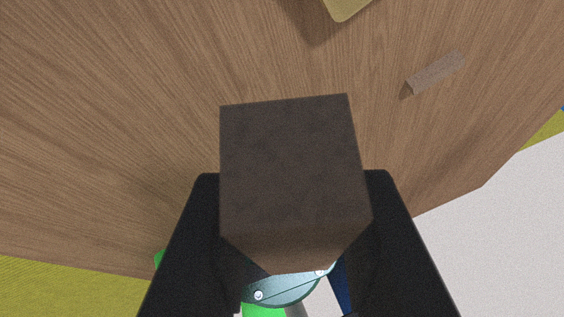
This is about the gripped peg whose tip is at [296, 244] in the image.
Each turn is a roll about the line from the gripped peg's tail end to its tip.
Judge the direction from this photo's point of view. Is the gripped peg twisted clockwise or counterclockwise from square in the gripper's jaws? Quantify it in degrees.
Counterclockwise, 4.6 degrees
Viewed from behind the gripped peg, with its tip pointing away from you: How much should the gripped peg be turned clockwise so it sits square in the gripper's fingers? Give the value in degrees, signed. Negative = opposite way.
4.6
